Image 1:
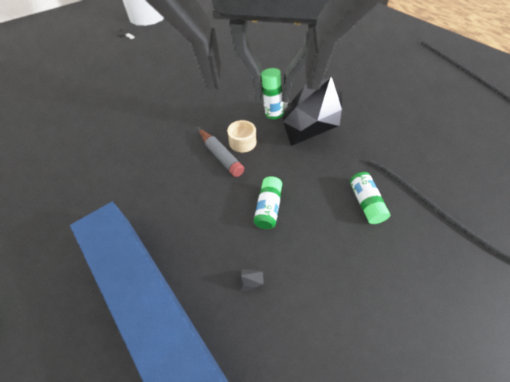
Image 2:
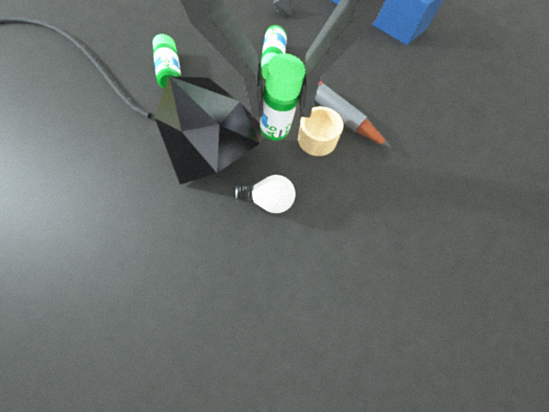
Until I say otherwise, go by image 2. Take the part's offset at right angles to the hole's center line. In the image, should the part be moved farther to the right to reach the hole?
Yes
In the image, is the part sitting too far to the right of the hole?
No
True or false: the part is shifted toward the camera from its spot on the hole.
True
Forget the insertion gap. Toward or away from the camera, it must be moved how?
Away from the camera
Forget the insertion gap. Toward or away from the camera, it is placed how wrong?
Too much toward the camera
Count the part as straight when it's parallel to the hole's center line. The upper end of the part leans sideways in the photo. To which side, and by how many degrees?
Right, 7°
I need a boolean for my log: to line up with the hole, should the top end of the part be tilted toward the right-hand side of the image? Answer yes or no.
no
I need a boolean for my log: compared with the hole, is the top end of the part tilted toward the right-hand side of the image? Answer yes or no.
yes
